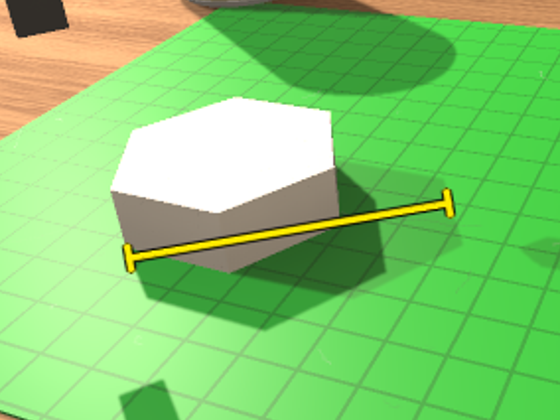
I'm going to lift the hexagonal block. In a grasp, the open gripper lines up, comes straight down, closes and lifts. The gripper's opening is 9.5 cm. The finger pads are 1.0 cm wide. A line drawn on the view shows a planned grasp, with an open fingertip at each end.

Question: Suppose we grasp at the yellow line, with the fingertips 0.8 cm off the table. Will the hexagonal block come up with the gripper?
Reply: No
